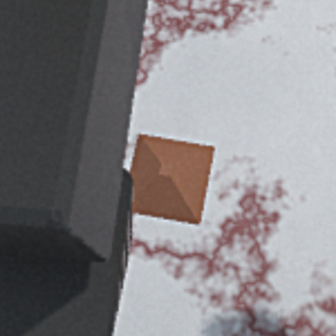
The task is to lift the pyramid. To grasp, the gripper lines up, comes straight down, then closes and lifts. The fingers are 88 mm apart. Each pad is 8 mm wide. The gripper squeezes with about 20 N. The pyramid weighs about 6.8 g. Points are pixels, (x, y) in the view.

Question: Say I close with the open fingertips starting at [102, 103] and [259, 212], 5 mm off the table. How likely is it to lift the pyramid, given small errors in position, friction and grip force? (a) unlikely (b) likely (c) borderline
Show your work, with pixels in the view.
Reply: Way in: clear.
The fingers overlap it by 8 mm from their tips.
They meet a corner or a slope.
That's too steep for friction to hold.
Answer: a
